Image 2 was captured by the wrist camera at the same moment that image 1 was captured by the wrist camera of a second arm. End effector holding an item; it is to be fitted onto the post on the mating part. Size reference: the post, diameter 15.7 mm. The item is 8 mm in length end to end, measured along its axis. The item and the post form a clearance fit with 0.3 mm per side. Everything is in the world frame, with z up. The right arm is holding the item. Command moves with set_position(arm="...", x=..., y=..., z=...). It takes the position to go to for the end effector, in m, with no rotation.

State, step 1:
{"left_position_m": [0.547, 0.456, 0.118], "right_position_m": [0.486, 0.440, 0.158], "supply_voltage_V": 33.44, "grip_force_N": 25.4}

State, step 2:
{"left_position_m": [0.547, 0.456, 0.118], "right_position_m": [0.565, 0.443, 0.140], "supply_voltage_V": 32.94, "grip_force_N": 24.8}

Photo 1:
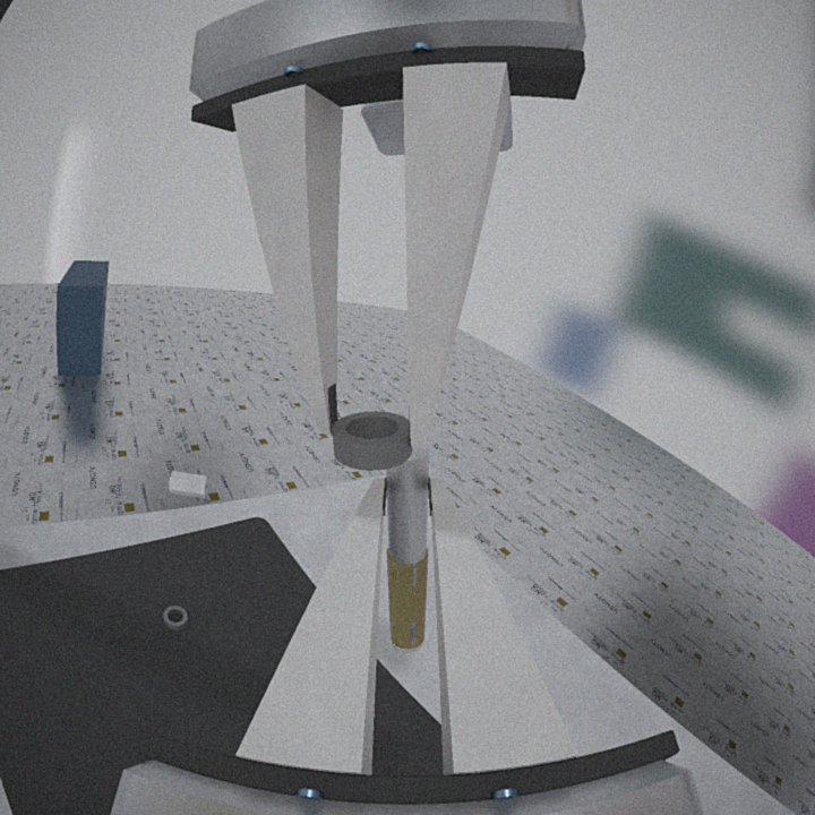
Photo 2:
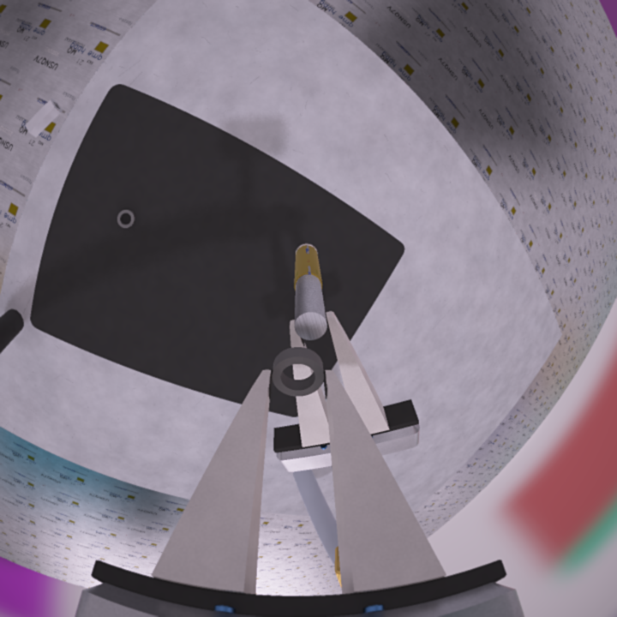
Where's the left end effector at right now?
[0.547, 0.456, 0.118]
